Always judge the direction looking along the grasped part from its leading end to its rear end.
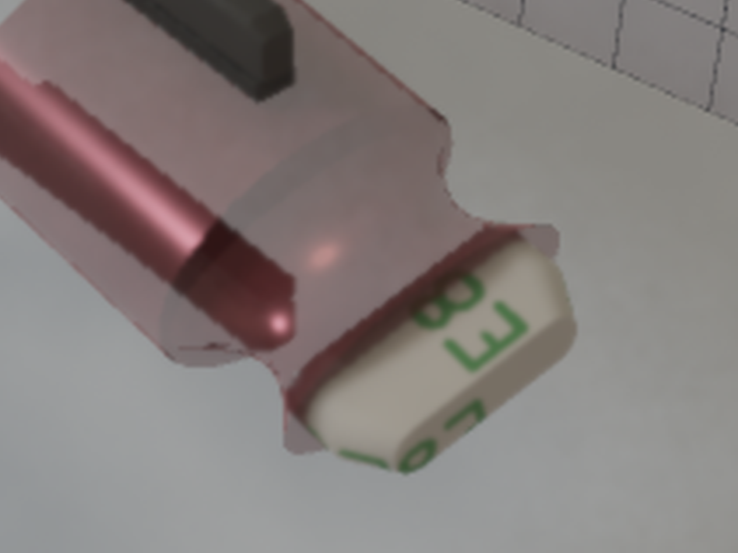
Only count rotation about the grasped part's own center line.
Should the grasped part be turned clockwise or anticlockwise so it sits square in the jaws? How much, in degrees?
Clockwise, 16 deg
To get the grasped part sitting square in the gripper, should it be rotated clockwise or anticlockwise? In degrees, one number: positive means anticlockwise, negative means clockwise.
-16
